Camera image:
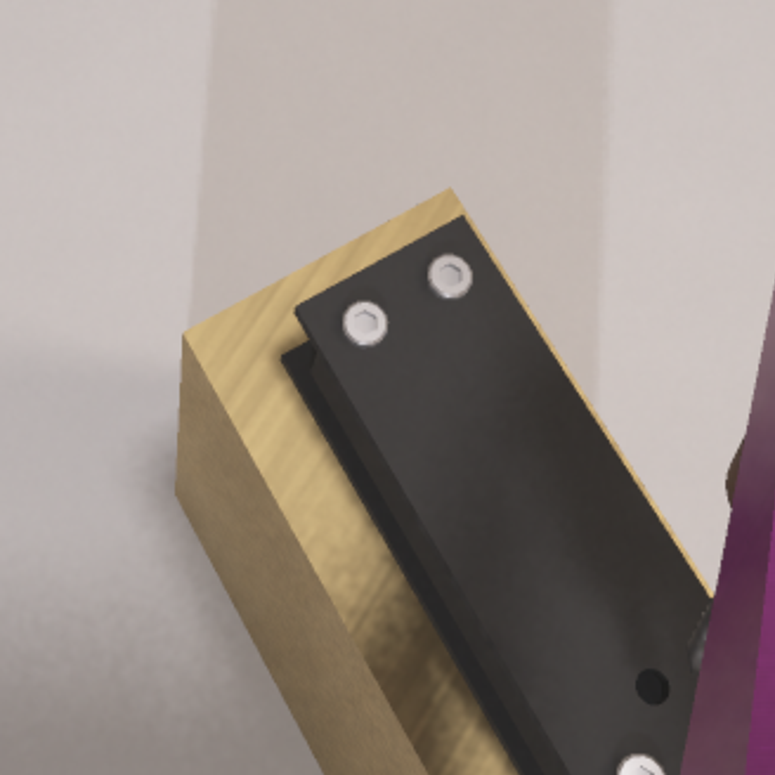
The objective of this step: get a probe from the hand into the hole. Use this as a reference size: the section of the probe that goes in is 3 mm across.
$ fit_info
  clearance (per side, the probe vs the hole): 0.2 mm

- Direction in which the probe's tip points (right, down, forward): [0.00, 0.68, 0.73]
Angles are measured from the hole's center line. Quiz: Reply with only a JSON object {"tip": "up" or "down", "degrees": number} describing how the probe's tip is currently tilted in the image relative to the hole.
{"tip": "down", "degrees": 18}
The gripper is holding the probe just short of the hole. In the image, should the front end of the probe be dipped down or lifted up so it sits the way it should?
up
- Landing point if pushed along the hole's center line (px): (651, 680)
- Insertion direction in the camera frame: [-0.02, 0.43, 0.90]
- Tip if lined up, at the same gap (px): (694, 678)
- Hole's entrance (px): (652, 686)
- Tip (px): (692, 671)
